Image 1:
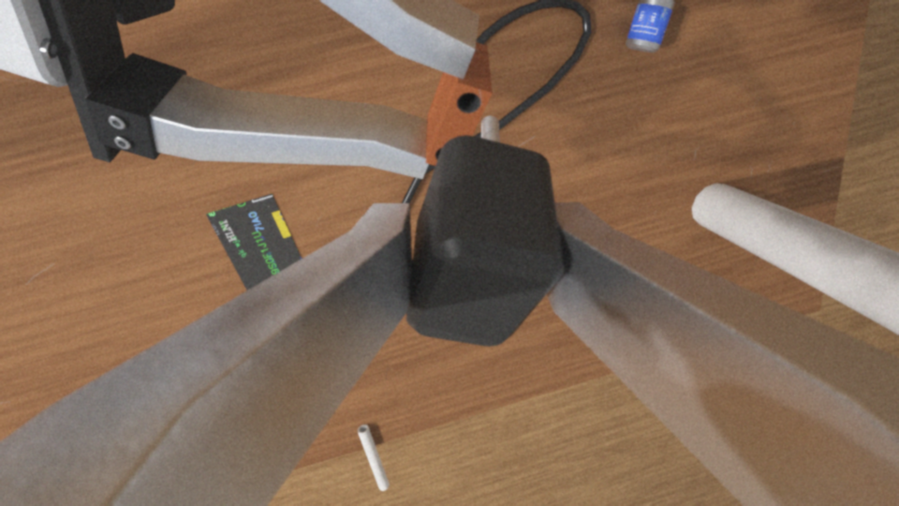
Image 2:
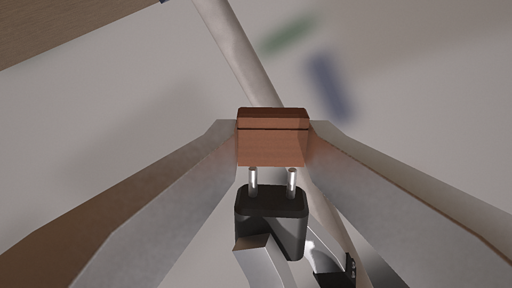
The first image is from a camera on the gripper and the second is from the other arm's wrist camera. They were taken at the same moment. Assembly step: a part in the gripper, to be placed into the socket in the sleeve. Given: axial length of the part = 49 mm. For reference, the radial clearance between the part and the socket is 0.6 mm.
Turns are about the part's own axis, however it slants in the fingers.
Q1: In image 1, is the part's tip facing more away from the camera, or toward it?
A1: Away

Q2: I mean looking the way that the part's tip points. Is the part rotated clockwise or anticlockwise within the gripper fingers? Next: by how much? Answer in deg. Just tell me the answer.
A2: 16° clockwise

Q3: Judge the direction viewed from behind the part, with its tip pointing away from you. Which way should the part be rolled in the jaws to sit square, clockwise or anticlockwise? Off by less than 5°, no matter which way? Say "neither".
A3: Anticlockwise

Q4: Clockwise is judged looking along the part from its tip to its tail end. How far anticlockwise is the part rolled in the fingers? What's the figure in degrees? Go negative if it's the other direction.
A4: 16
